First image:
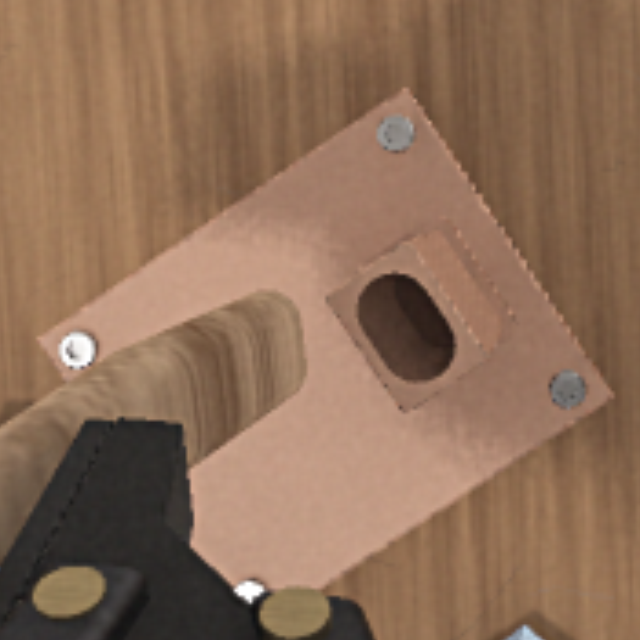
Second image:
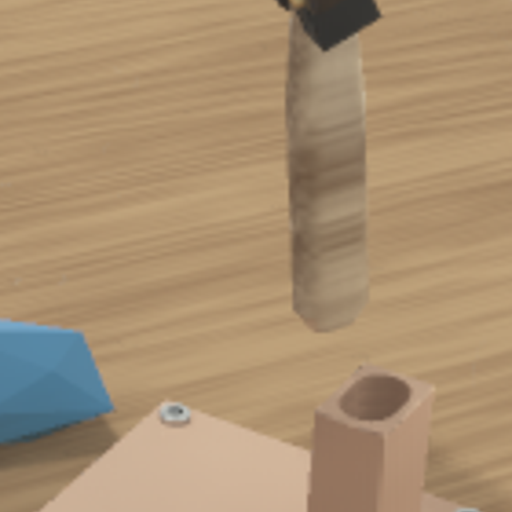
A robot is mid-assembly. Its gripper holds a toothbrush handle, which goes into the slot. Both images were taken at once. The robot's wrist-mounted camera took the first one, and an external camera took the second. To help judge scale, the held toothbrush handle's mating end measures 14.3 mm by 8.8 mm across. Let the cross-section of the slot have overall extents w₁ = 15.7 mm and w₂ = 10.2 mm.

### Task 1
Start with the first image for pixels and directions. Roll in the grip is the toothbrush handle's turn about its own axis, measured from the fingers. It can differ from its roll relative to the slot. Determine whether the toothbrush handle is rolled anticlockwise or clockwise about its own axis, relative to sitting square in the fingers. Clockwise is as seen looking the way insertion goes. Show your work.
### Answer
Across its leading end, its midline runs from (277, 307) to (284, 372)
Square in the fingers, that would run from (282, 307) to (279, 372)
So it's rolled about 10° anticlockwise
Final answer: anticlockwise

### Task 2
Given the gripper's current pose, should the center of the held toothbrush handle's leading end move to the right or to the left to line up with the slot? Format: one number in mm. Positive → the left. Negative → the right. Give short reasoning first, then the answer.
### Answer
Leading end at (281, 339), slot at (406, 328)
Gap along the axis ≈ 6.5 mm
Pushed straight in, it lands at (292, 333)
Its miss has a component of 114.2 px to the left
Scale that way ≈ 7.44 px/mm
Offset = 114.2 / 7.44 = 15.3 mm
Final answer: -15.3

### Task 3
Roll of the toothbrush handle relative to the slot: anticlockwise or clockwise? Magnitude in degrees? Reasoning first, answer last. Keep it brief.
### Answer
Across its leading end, its midline runs from (277, 307) to (284, 372)
Matched to the slot, that would run from (262, 312) to (299, 367)
So it's rolled about 29° clockwise
Final answer: clockwise, 29°

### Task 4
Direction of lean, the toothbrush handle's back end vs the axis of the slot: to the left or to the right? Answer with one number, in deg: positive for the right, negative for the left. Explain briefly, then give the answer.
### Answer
Leading end at (281, 339)
50 mm back along its center line: (103, 440)
If it were straight, that would be at (154, 409)
The difference has a component of 52.6 px to the left
At about 10.9 px/mm, that's 52.6 / 10.9 = 4.8 mm
Its back end leans asin(4.8 / 50) = 6° that way, so its leading end points to the right
Final answer: -6

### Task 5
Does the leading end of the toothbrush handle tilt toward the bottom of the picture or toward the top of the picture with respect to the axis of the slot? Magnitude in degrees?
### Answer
up, 3°

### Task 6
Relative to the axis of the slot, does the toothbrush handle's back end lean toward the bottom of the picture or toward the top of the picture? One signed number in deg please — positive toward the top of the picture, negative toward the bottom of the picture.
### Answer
-3
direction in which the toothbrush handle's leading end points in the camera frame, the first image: [0.12, -0.13, 0.98]
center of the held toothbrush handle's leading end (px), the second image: (331, 323)
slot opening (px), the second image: (375, 397)
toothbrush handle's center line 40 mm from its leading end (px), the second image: (325, 113)
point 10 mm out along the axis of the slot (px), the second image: (379, 348)
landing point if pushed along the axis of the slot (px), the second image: (329, 354)

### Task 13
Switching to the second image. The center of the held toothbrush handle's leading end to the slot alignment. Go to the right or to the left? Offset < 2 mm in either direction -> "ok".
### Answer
right

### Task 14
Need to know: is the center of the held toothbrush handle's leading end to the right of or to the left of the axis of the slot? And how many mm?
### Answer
left, 8.7 mm
